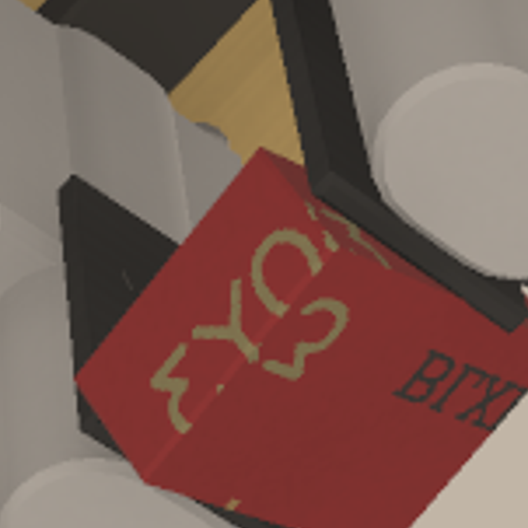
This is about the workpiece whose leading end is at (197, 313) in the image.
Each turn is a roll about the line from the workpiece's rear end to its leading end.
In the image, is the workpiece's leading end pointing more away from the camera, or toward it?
toward
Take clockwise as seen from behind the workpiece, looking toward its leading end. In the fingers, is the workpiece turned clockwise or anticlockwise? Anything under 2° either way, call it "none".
clockwise
